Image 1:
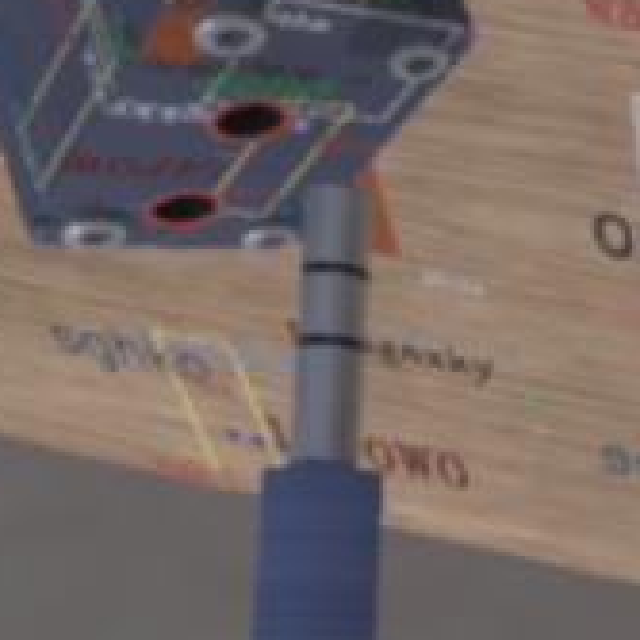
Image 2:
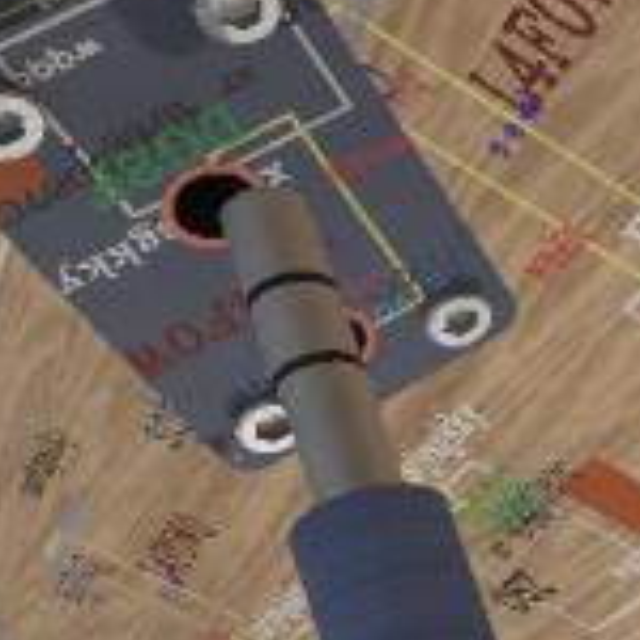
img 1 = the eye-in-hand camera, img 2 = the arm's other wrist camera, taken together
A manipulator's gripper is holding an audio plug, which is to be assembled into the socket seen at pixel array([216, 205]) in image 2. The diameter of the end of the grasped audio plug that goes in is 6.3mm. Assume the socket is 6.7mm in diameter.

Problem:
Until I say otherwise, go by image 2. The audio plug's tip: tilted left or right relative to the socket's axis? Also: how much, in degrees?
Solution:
12.4 deg right

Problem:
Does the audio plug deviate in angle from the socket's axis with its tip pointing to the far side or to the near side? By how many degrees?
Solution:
17.3 deg to the near side

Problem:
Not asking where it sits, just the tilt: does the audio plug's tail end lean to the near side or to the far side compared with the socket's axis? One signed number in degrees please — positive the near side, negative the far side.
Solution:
-17.3

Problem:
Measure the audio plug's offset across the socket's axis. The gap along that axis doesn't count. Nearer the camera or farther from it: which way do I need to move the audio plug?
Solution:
Farther from it.

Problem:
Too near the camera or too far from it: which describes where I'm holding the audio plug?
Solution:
Too near the camera.
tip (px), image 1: [340, 187]
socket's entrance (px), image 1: [250, 120]
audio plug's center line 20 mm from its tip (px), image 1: [329, 375]
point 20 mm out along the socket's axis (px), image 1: [308, 291]
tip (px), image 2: [261, 203]
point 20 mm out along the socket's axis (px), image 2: [304, 336]
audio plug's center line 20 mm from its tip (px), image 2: [332, 411]
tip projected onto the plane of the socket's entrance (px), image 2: [212, 132]
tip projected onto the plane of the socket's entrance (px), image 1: [306, 92]
